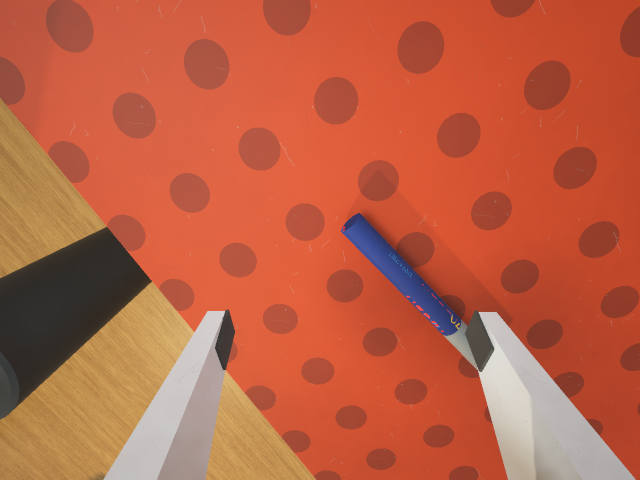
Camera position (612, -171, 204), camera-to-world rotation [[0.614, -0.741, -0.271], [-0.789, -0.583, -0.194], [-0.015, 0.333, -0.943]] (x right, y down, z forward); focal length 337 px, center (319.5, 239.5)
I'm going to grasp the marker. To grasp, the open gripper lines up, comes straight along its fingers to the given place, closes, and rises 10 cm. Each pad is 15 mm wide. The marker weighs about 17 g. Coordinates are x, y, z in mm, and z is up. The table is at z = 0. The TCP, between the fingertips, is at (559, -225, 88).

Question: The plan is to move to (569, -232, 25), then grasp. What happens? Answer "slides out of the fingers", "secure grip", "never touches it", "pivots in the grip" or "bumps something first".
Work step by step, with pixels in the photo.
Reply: Open fingertips: (281, 253) and (446, 254)
Their height above the table: 25 mm
Way in: clear.
Between the pads: nothing. They close 7 mm short of it.
Answer: never touches it

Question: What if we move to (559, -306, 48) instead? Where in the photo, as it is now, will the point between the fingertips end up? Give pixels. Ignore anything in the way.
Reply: (457, 358)

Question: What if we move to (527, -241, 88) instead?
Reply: (331, 391)

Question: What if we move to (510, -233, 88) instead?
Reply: (292, 405)

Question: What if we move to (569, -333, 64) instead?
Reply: (519, 393)
